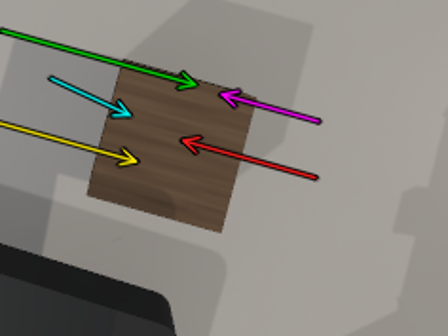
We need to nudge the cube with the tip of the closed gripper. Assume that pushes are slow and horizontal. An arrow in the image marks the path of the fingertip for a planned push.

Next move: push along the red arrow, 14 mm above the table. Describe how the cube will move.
It slides along with almost no turn.
